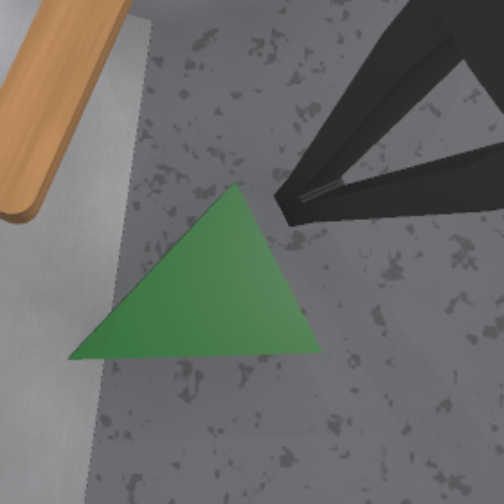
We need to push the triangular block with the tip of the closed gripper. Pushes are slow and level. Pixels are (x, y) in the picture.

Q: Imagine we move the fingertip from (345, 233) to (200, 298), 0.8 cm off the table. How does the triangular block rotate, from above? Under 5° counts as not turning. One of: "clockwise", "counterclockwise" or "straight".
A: straight
